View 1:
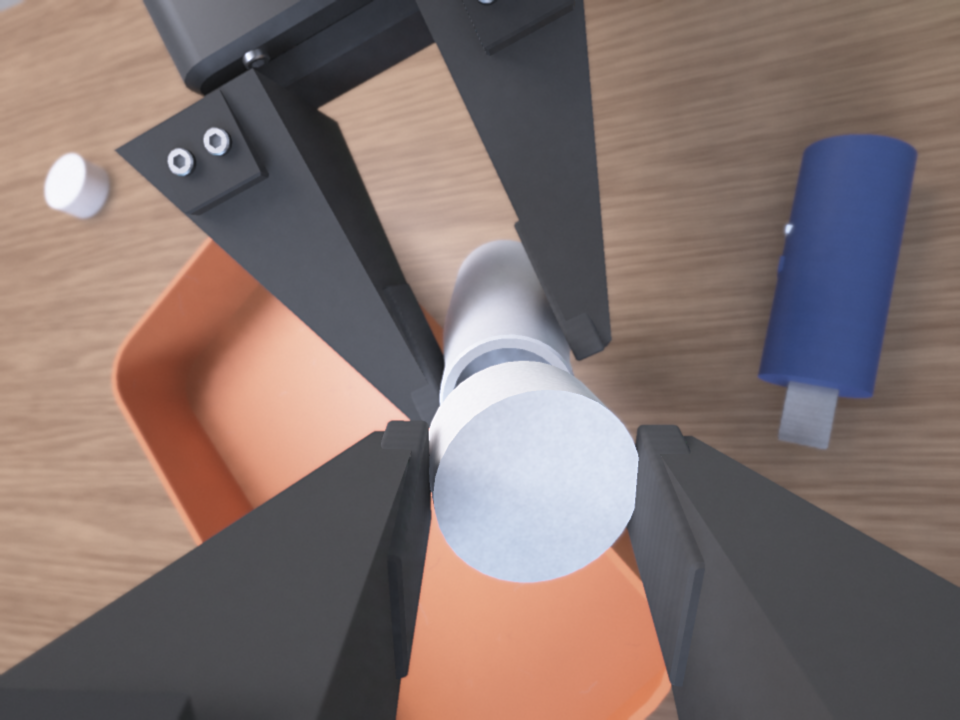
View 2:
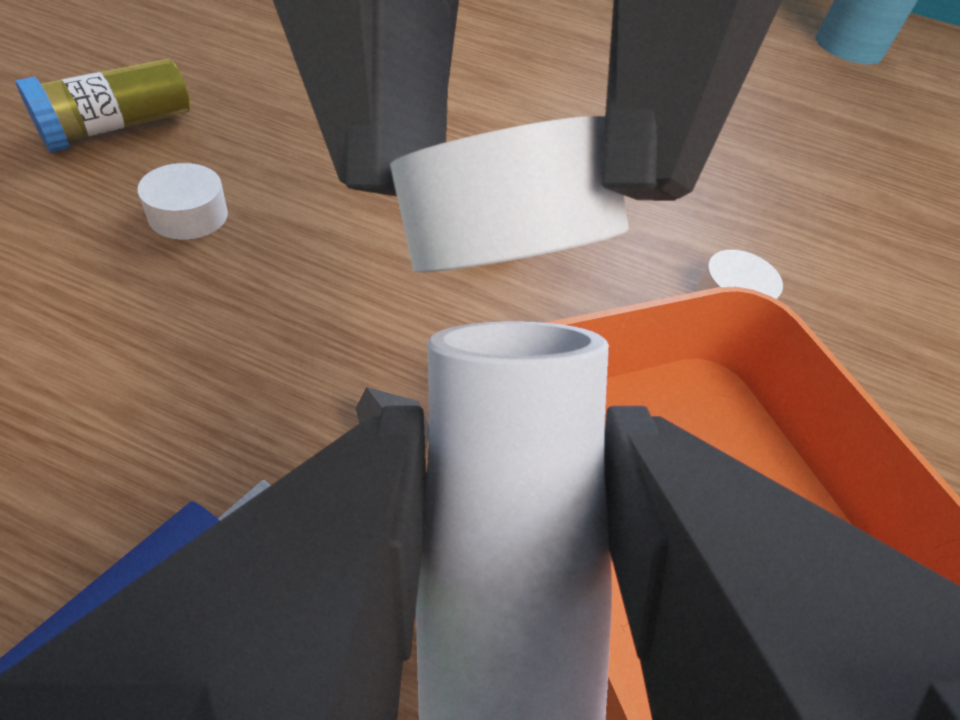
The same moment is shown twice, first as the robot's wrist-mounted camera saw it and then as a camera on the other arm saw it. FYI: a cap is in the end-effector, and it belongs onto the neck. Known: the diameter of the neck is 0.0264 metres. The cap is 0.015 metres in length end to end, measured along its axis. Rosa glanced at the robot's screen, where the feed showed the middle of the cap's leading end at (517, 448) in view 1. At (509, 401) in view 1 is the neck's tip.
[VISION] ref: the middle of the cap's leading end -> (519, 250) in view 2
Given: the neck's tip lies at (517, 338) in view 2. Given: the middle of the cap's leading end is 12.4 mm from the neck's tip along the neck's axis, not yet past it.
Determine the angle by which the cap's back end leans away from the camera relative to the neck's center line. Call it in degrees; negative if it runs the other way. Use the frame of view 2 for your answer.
1
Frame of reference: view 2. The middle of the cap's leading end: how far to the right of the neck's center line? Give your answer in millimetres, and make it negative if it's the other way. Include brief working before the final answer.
Leading end at (519, 250), neck at (517, 338)
Gap along the axis ≈ 12.4 mm
Pushed straight on, it lands at (517, 332)
Its miss has a component of 0.7 px to the right
Scale that way ≈ 6.69 px/mm
Offset = 0.7 / 6.69 = 0.1 mm
Answer: 0.1
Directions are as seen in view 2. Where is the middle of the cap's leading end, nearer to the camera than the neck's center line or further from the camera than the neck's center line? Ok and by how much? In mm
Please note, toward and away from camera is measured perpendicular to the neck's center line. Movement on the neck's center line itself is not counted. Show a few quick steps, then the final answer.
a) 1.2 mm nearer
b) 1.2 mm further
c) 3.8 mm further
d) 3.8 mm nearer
View 2: leading end at (519, 250), neck at (517, 338)
View 1: leading end at (517, 448), neck at (509, 401)
Let g be the gap along the axis, d the offset away from view 2's camera, and s the offset to the right in view 2
s ≈ 0.1 mm
In view 2 it looks 12.9 mm out along the axis: 0.98 g + 0.22 d = 12.9
In view 1 it looks 8.2 mm out along the axis: 0.4 g + 0.86 d + 0.31 s = 8.2
Solving: g = 12.3 mm, d = 3.8 mm
Answer: c
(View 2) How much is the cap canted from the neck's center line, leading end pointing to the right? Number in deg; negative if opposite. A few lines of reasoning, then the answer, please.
Leading end at (519, 250)
10 mm back along its center line: (506, 181)
If it were straight, that would be at (520, 180)
The difference has a component of 13.3 px to the left
At about 6.95 px/mm, that's 13.3 / 6.95 = 1.9 mm
Its back end leans asin(1.9 / 10) = 11° that way, so its leading end points to the right
Answer: 11
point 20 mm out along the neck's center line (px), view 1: (511, 451)
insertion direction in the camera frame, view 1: [0.03, -0.34, 0.94]
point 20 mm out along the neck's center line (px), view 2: (519, 197)
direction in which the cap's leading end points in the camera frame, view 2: [0.19, 0.96, 0.22]
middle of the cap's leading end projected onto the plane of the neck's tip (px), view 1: (515, 418)
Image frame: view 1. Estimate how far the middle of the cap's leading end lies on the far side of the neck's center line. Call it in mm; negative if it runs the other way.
3.6
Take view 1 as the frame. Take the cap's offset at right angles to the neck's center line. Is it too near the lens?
No
